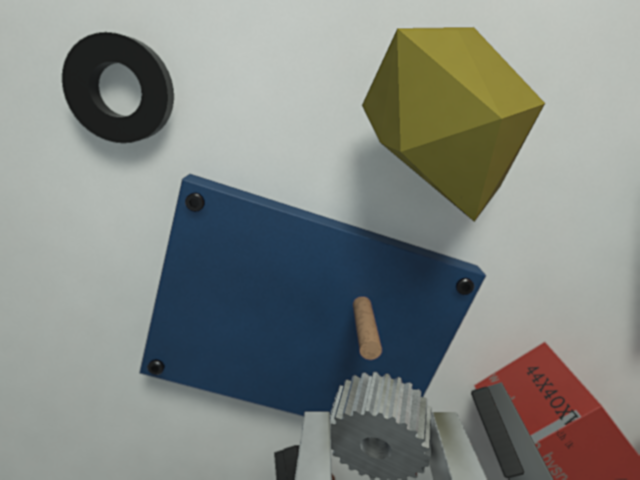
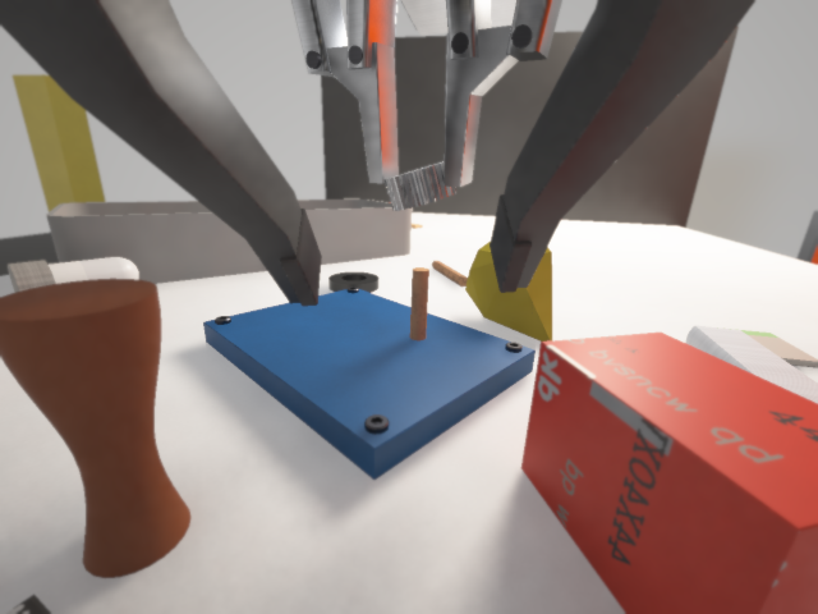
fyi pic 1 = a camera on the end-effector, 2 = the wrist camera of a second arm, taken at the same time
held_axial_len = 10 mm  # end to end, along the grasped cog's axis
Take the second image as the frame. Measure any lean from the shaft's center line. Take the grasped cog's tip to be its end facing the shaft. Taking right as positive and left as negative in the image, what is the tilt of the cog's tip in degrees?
17.7°
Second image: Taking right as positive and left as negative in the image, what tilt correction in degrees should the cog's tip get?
-17.7°
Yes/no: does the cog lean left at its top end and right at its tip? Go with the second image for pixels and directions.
yes
